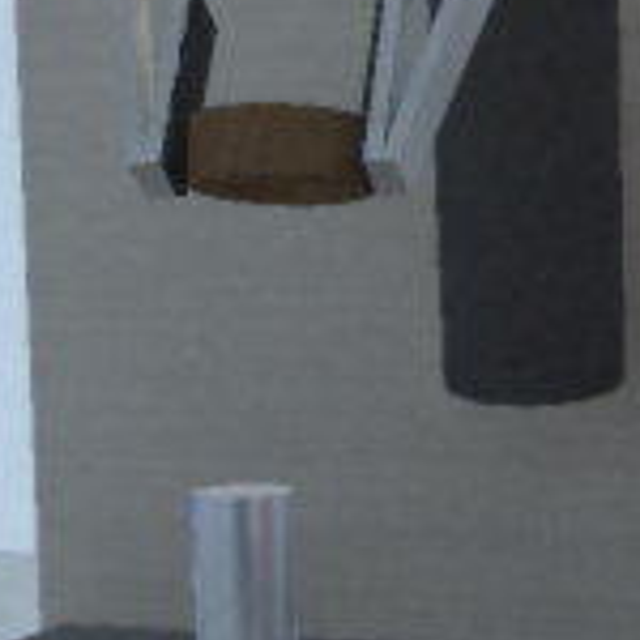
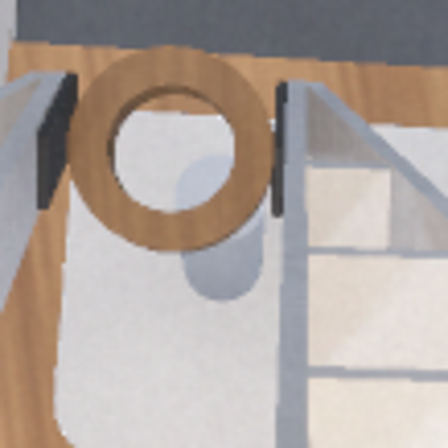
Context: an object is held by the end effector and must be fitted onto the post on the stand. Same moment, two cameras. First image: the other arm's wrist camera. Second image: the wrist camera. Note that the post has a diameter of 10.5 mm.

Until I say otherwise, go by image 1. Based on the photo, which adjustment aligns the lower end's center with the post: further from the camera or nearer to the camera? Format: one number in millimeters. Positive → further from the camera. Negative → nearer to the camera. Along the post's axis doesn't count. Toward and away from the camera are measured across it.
-2
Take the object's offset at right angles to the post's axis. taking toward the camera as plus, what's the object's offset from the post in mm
-2 mm
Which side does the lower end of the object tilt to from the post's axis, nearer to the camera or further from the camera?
Nearer
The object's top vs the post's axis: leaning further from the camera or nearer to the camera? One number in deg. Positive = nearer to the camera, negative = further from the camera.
-9
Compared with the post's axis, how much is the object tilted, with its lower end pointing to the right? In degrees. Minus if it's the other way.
-4
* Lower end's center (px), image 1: (279, 191)
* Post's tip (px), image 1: (242, 491)
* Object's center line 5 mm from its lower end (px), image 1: (281, 143)
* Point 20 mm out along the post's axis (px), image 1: (236, 297)
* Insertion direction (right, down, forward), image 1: [0.03, 1.00, 0.09]
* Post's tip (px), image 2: (220, 198)
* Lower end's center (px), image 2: (175, 155)
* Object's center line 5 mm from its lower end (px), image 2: (172, 150)
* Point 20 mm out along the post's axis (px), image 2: (218, 150)
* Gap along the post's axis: 31 mm
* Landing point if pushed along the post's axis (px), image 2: (184, 228)
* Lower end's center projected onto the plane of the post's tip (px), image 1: (288, 486)
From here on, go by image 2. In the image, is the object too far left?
Yes
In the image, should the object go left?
No
